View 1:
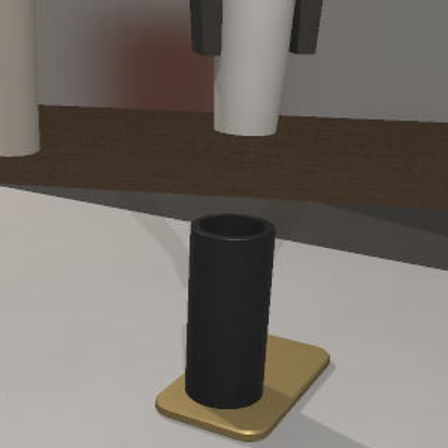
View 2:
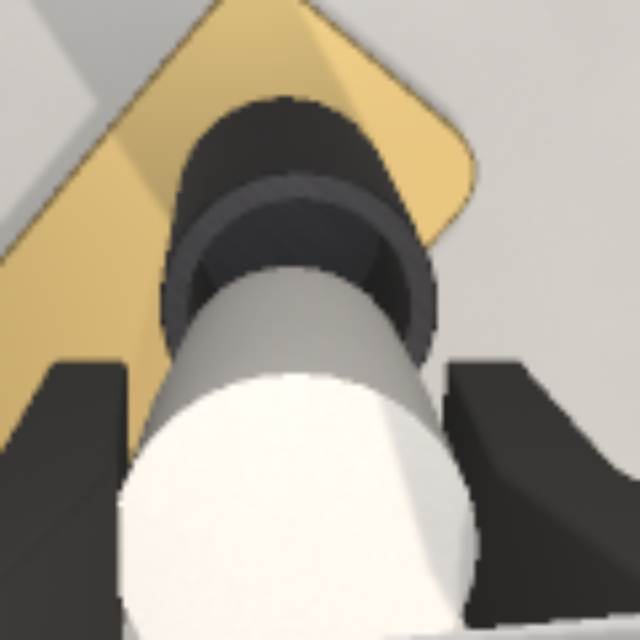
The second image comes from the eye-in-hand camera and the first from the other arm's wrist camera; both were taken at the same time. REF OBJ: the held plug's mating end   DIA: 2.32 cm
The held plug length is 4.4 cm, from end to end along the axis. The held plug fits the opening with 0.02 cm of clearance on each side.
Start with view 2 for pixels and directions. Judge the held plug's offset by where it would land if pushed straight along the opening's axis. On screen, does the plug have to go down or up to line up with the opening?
Down

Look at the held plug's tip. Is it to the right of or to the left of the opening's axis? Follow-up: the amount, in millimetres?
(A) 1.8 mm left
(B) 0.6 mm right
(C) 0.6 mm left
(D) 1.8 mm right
A

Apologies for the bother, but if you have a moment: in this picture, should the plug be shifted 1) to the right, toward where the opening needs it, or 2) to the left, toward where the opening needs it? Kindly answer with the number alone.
1

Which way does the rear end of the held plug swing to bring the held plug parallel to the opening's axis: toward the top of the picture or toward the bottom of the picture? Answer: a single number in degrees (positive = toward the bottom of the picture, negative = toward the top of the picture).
0

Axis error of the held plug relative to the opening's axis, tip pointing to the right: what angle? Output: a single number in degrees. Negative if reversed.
1

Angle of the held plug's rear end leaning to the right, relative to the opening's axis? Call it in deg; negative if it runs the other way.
-1
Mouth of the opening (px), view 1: (233, 225)
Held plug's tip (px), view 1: (244, 129)
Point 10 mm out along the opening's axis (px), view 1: (234, 197)
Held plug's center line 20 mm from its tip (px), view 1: (250, 66)
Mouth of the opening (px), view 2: (299, 308)
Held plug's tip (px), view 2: (291, 378)
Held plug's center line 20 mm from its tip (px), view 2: (292, 444)
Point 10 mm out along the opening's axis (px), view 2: (302, 330)
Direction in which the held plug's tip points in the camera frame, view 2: [0.03, -0.34, 0.94]
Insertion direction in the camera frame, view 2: [0.01, -0.34, 0.94]
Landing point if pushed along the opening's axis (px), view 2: (282, 296)
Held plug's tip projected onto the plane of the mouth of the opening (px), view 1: (239, 226)
